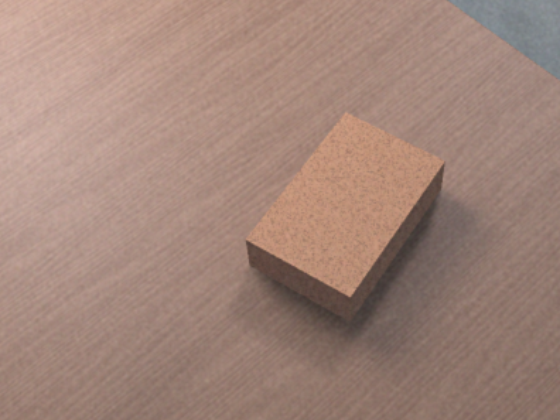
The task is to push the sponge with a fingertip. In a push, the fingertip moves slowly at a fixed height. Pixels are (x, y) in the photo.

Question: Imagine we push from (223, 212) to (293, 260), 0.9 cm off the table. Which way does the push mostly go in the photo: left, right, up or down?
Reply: right

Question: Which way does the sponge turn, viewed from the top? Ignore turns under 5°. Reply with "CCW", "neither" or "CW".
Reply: CCW
